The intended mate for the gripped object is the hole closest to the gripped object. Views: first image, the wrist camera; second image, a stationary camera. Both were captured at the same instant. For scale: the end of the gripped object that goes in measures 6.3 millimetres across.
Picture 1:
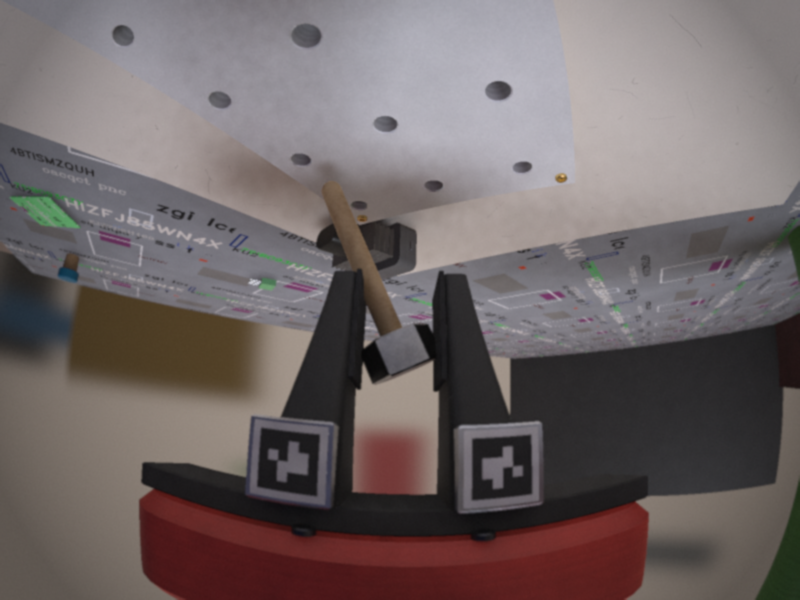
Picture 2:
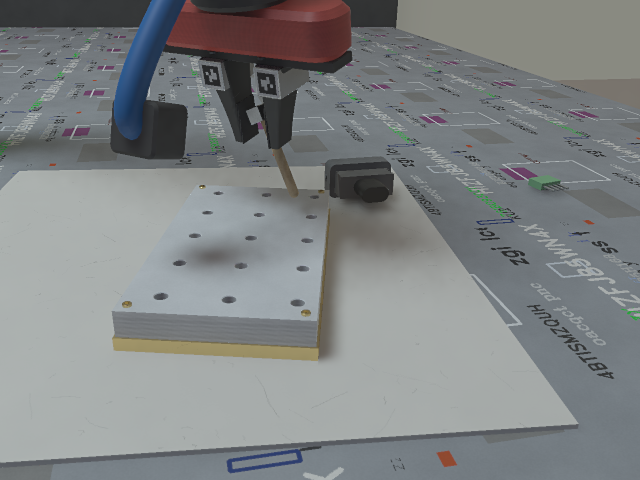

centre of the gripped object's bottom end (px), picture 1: (328, 183)
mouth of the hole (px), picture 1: (300, 160)
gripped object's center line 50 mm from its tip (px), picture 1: (389, 328)
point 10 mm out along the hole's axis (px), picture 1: (295, 184)
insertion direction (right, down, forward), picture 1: [0.03, -0.97, 0.24]
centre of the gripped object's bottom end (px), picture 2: (295, 197)
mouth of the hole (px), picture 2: (311, 216)
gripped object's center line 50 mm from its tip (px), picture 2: (266, 123)
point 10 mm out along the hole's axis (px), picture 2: (311, 202)
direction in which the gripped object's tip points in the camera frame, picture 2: [0.36, 0.91, 0.21]
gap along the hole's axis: 11.0 mm
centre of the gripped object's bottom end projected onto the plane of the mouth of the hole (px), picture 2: (295, 213)
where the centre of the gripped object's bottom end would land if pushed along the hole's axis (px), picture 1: (332, 157)
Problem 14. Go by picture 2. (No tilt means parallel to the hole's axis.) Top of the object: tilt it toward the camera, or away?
Toward
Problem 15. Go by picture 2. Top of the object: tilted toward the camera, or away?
Away
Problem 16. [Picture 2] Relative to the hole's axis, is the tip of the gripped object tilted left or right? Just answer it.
right
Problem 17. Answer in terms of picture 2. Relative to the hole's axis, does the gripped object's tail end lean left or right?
left
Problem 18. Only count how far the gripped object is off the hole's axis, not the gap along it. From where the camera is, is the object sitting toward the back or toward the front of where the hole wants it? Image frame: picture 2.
back
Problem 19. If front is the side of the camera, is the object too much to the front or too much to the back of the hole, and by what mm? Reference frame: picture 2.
Too much to the back, 5.5 mm.
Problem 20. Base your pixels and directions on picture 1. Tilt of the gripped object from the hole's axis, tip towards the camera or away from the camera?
away
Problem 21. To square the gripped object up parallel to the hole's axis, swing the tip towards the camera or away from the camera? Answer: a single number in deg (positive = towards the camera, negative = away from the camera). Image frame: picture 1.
10.4
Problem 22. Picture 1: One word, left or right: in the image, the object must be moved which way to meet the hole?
left
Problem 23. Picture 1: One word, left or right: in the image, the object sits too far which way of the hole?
right
